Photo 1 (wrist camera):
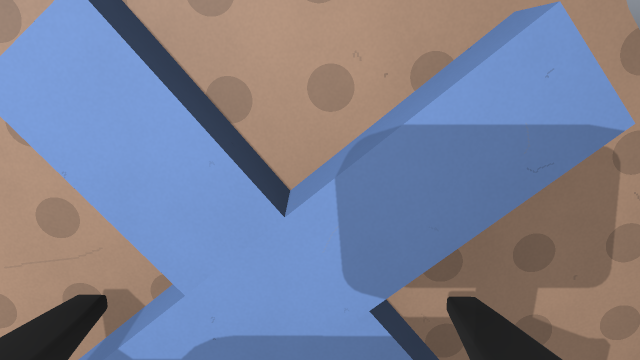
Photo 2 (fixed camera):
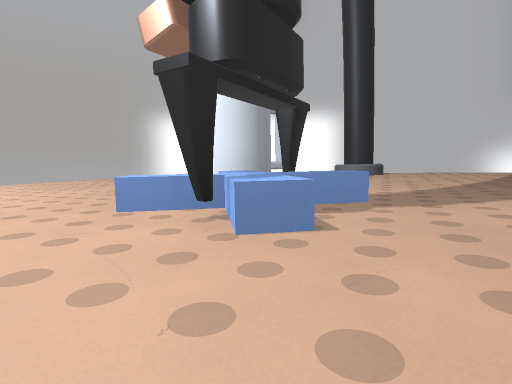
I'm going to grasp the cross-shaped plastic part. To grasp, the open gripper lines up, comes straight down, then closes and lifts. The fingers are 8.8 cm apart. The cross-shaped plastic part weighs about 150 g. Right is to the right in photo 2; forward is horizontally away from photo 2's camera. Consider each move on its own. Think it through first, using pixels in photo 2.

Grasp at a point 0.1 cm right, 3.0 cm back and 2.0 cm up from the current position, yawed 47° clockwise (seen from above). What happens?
Open fingertips: (168, 159) and (336, 157)
Their height above the table: 2.8 cm
Way in: clear.
Between the pads: nothing. They close 0.9 cm short of it.
Answer: The fingers miss it, and close on air.

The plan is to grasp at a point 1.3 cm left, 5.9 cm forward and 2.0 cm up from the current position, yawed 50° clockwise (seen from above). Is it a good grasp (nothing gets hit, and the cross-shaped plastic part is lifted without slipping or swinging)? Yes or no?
Open fingertips: (183, 161) and (291, 159)
Their height above the table: 2.8 cm
Way in: clear.
Between the pads: nothing. They close 0.9 cm short of it.
Answer: No
